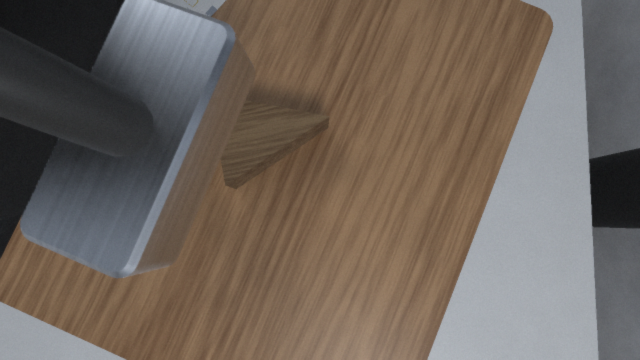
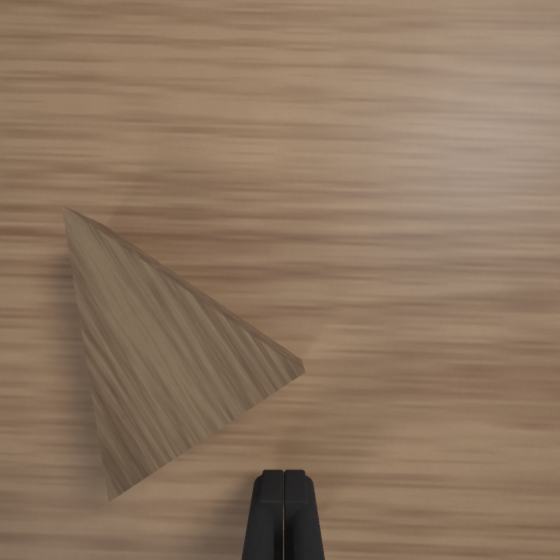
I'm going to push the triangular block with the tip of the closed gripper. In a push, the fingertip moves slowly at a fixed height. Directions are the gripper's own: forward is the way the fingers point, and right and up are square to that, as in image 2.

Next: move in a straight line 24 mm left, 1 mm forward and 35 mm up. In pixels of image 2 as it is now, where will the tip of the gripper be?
(206, 393)

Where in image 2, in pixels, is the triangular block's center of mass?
(172, 352)

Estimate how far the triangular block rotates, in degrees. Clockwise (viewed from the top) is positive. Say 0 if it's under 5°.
0
